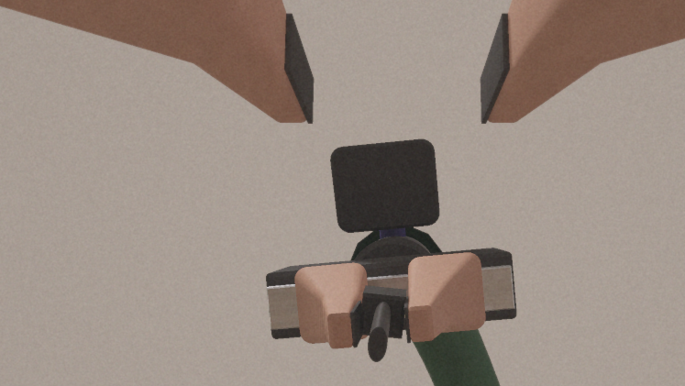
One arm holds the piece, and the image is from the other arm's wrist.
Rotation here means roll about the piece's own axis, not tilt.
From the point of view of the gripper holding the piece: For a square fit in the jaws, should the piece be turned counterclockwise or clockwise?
Clockwise
